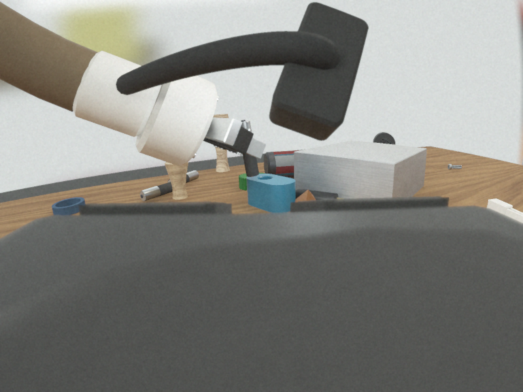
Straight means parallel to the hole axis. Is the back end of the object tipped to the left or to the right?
left

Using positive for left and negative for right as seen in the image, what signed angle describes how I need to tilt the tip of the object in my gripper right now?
7°

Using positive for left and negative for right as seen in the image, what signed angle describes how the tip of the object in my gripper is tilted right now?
-7°

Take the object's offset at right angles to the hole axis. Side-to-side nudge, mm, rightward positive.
9.7 mm
